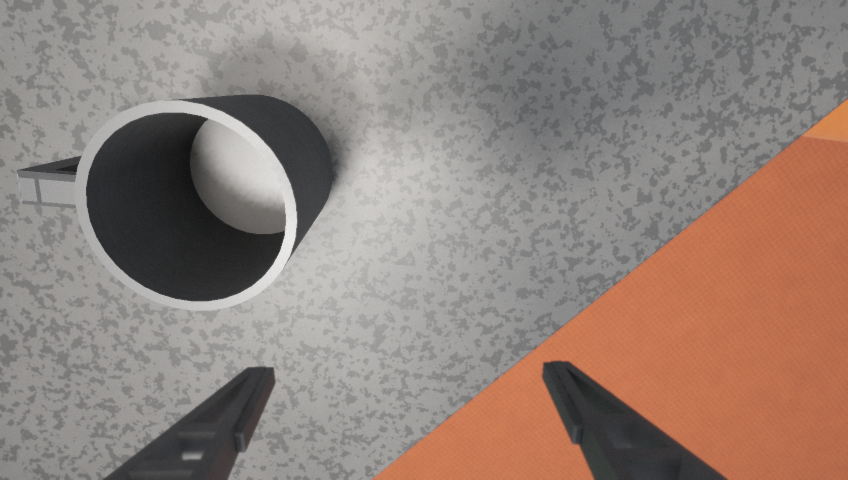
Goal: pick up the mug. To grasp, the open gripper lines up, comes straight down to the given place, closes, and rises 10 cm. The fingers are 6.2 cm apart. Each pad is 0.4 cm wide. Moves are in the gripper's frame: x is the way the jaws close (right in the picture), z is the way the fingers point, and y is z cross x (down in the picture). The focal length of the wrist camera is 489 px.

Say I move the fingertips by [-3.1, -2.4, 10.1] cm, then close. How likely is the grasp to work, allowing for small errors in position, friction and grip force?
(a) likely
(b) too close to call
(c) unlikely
a

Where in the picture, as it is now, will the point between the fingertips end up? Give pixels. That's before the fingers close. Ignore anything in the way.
[333, 184]

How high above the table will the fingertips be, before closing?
4.2 cm
